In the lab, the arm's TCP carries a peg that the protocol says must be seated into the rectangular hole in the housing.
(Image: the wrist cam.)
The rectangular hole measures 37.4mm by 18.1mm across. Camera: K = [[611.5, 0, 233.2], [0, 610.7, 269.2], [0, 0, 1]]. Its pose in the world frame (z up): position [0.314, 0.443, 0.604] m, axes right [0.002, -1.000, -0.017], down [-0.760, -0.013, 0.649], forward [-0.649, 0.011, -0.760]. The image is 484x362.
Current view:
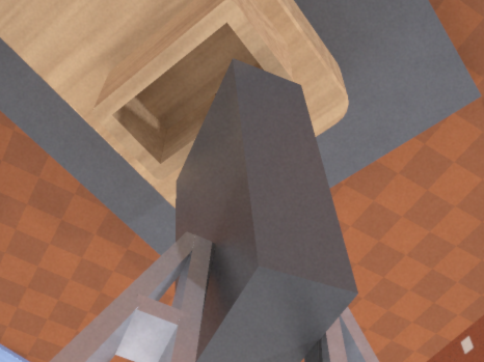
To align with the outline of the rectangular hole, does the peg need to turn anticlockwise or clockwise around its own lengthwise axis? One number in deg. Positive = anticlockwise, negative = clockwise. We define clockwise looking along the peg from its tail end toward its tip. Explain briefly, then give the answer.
Across its tip, its midline runs from (202, 124) to (266, 146)
Matched to the rectangular hole, that would run from (212, 112) to (256, 158)
So it's rolled about 28° anticlockwise
=> -28
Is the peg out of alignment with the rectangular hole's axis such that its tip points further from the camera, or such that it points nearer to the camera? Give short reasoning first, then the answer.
If it were straight, the peg would be seen about 28° from end-on
It's seen about 33° from end-on
Its tail end leans 33 - 28 = 5° further from the camera, so its tip points nearer to the camera
=> nearer
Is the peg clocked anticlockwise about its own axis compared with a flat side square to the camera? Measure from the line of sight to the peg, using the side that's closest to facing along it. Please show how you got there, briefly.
Across its tip, its midline runs from (202, 124) to (266, 146)
Square to the camera, that would run from (199, 140) to (270, 131)
So it's rolled about 29° clockwise
=> no
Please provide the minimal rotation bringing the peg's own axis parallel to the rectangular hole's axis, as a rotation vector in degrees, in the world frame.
[-4, 5, 0]
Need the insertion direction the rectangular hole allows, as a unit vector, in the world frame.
[0.00, 0.00, -1.00]
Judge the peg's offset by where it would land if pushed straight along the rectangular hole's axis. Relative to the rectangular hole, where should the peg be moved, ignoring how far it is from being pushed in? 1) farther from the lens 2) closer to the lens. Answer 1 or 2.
2
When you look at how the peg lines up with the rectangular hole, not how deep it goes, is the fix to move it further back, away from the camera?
No
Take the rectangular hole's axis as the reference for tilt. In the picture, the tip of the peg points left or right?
left
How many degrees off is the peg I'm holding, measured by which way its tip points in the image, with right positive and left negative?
-5°
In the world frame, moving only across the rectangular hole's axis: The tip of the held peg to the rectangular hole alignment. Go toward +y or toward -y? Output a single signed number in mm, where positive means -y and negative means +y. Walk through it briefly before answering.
Move to the right ≈ -11.7 mm, along [-0.10, -0.99, 0.00]
Move further from the camera ≈ -5.5 mm, along [-0.99, 0.10, 0.00]
y: -11.7 × -0.99 + -5.5 × 0.1 = 11.0 mm
=> -11.0
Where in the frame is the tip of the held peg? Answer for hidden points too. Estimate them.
(234, 135)
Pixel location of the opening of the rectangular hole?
(190, 98)
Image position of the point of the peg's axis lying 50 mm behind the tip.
(251, 282)
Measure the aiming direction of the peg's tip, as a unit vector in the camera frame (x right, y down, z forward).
[-0.06, -0.71, 0.70]
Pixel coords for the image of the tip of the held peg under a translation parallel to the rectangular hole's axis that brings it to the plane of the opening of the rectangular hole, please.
(235, 124)
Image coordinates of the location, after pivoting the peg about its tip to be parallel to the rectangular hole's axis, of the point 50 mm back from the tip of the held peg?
(230, 266)
